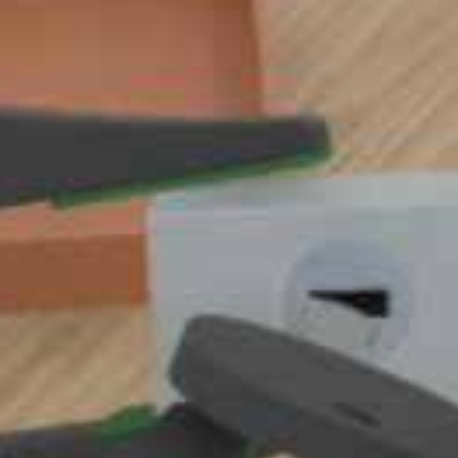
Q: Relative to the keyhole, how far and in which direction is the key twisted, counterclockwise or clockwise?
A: It's twisted 24° clockwise.
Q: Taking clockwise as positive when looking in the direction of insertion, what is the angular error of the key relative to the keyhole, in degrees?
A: 24°
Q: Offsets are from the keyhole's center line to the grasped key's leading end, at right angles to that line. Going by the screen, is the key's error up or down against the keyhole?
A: The error is up on the screen.
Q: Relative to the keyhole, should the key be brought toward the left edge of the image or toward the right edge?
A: It should be brought toward the right edge.
